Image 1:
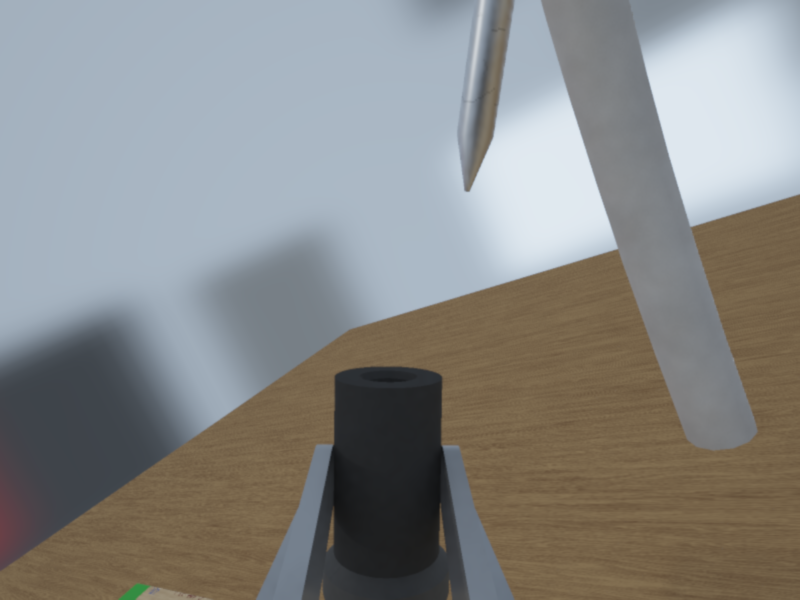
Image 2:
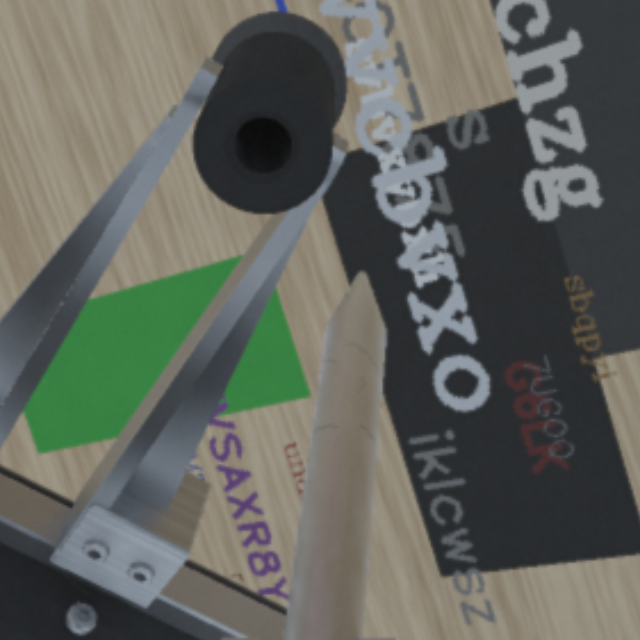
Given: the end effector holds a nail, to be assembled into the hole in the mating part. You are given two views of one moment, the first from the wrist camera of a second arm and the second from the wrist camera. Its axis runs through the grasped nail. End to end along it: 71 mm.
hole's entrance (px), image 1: (388, 376)
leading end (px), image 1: (467, 191)
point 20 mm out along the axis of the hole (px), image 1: (390, 237)
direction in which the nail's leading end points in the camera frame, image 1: [-0.10, 0.94, 0.33]
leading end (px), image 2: (362, 274)
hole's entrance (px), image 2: (262, 148)
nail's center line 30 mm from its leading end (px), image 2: (333, 539)
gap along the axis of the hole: 2.7 cm
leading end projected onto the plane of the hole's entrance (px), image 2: (359, 181)
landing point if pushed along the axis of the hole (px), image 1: (463, 373)

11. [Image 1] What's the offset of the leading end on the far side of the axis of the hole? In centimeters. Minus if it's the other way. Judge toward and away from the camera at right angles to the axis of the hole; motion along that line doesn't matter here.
0.3

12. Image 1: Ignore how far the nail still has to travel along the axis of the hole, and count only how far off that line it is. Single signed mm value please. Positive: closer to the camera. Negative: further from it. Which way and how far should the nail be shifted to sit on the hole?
3

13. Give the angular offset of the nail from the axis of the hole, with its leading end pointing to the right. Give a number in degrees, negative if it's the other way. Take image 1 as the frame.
-6

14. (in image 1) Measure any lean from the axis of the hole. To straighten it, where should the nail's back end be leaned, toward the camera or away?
It should be leaned away from the camera.

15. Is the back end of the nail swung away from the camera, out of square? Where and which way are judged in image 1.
No
